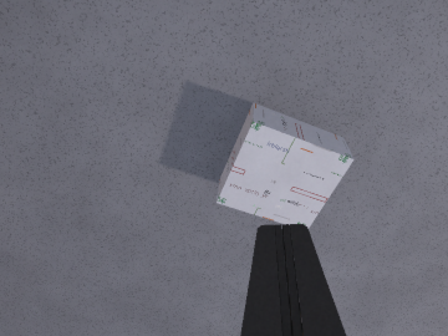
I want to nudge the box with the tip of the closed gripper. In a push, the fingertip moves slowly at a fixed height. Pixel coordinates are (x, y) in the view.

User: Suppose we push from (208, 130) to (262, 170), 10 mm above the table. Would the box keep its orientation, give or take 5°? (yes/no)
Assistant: no
